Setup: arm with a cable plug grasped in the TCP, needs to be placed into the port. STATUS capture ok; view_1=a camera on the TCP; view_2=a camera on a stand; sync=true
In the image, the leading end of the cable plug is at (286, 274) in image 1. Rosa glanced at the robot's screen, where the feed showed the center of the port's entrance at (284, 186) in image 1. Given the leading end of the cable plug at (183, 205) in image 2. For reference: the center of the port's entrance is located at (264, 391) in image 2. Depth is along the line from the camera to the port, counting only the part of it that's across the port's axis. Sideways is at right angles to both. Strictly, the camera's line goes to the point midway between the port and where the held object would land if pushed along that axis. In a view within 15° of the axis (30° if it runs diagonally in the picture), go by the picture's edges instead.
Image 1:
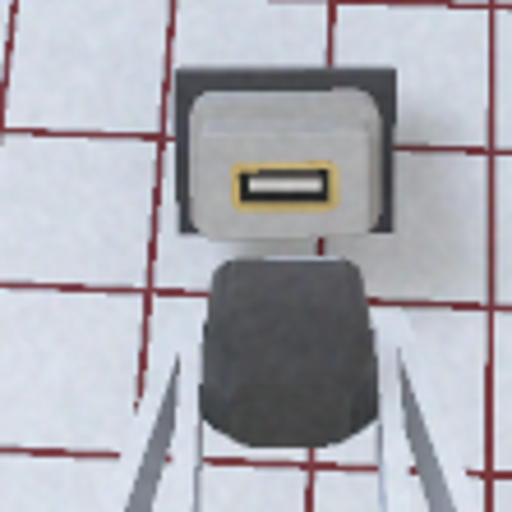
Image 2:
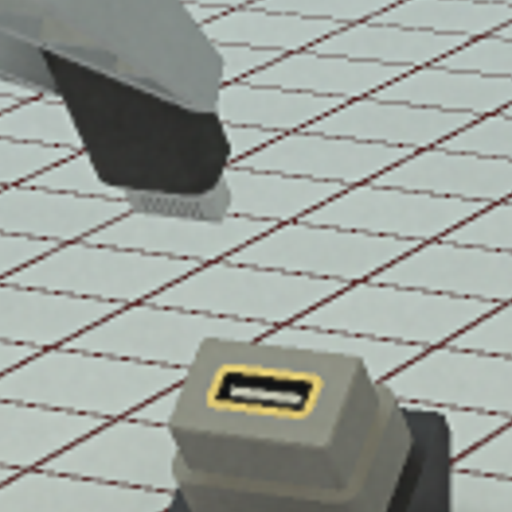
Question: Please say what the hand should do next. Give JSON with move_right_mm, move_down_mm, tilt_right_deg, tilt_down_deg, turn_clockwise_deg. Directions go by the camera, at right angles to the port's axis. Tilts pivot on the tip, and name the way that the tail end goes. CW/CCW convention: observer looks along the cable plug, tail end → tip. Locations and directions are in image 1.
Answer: {"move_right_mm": -0.2, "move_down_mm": 0.1, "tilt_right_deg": 0, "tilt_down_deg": 0, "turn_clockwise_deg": 0}
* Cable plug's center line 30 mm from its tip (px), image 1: (289, 378)
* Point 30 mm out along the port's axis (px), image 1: (284, 254)
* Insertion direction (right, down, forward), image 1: [0.02, -0.33, 0.94]
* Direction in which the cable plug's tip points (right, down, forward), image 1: [0.01, -0.33, 0.94]
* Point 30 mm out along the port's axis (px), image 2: (199, 245)
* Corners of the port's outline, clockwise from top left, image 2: (225, 371), (314, 382), (302, 411), (214, 400)
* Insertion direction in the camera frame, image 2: [0.23, 0.52, 0.82]
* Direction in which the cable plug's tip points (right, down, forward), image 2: [0.22, 0.52, 0.82]
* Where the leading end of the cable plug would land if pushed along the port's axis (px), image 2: (265, 390)
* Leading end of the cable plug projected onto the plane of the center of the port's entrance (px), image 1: (286, 185)
